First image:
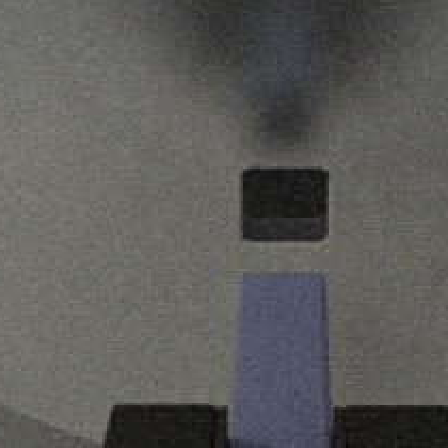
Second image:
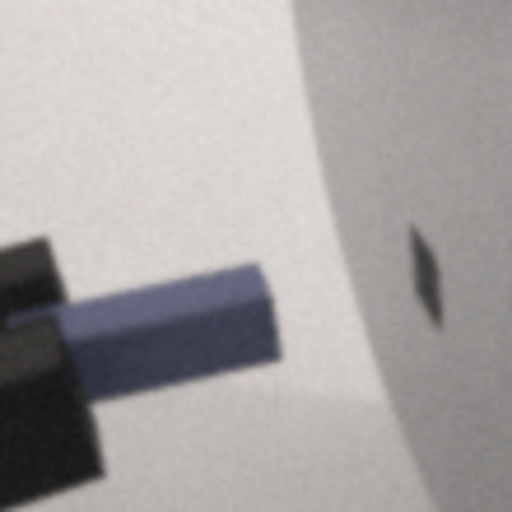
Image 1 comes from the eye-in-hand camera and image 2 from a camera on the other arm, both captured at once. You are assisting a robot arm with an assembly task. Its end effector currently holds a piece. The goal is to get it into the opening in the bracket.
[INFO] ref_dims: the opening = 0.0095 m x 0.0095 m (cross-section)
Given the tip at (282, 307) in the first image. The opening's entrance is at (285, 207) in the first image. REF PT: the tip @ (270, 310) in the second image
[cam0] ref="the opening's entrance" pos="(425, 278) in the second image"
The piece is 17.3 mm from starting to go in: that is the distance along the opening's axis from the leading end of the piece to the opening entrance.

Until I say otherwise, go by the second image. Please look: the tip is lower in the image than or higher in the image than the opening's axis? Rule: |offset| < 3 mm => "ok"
ok
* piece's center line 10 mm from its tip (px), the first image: (281, 379)
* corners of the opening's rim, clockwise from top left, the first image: (241, 169), (329, 170), (328, 244), (242, 243)
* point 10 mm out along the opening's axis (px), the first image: (285, 263)
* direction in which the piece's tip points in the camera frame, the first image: [0.01, -0.34, 0.94]
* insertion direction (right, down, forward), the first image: [0.01, -0.34, 0.94]
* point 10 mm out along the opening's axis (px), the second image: (337, 299)
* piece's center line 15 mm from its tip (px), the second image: (132, 341)
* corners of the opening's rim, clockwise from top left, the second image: (409, 221), (437, 261), (442, 337), (415, 294)
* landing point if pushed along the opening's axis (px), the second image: (424, 275)
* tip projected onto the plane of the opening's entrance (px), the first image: (282, 205)
